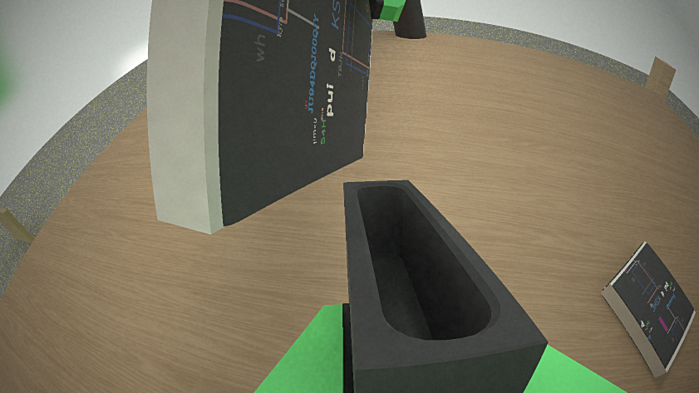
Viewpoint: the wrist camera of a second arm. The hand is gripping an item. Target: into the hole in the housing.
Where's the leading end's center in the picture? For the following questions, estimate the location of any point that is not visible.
(299, 173)

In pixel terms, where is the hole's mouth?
(398, 221)

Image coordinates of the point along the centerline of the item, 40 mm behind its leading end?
(306, 33)

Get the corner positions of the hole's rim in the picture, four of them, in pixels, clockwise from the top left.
(355, 184), (400, 182), (508, 324), (389, 338)

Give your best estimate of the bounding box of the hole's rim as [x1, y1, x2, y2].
[355, 182, 508, 338]

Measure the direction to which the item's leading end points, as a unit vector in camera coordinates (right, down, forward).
[-0.06, 0.91, 0.42]

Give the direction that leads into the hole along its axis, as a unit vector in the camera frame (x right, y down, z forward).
[0.06, 0.91, 0.40]

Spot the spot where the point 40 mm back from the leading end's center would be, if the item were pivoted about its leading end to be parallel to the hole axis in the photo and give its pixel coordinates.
(289, 34)

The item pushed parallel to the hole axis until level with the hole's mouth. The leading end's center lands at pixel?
(304, 218)

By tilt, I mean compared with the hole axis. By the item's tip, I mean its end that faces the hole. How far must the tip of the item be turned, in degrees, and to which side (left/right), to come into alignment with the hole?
7 degrees, right

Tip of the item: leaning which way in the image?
Left

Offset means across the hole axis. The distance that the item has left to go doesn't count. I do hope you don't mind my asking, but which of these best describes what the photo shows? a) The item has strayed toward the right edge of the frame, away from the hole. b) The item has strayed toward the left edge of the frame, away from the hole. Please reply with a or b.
b

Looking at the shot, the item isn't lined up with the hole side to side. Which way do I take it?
Right

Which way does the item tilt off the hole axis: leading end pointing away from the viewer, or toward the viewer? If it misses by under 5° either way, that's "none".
none

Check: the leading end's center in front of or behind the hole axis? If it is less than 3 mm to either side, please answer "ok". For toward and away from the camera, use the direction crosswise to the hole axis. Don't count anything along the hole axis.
behind

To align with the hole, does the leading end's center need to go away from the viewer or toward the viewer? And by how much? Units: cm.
toward, 0.6 cm

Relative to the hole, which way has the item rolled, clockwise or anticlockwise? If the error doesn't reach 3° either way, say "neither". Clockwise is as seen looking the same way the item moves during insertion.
clockwise
